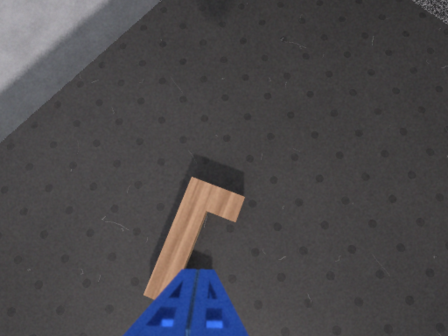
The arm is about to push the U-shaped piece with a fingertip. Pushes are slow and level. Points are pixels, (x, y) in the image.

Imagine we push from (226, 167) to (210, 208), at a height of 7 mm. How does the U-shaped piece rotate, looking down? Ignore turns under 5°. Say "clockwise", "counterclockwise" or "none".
none
